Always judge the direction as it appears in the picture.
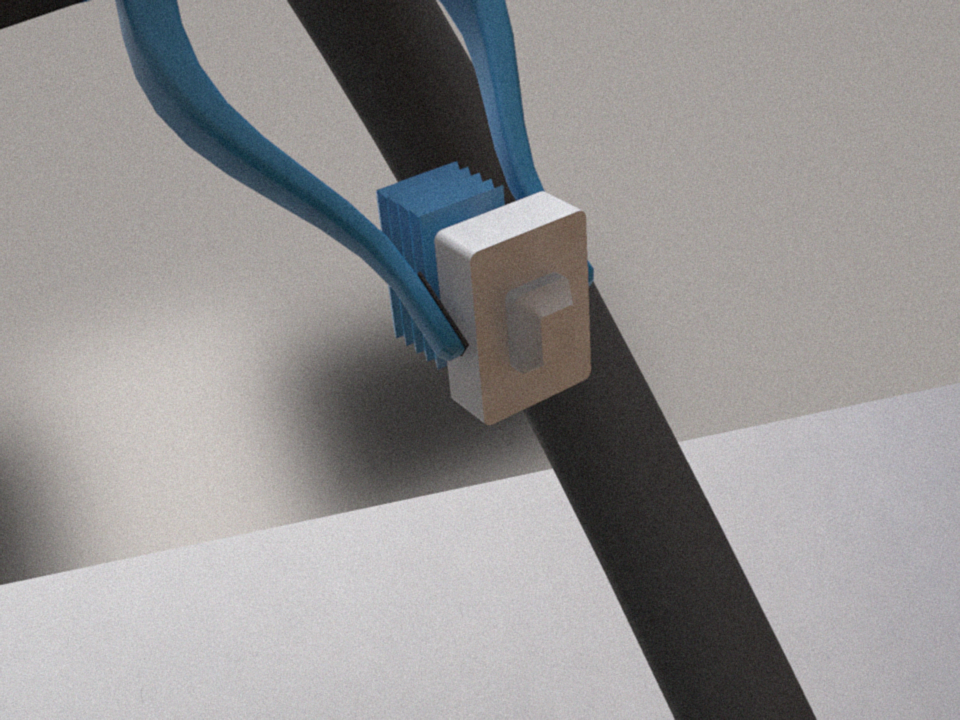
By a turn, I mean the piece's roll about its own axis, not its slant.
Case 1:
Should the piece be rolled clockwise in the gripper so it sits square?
No
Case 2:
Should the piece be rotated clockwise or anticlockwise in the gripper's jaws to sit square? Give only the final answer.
Anticlockwise
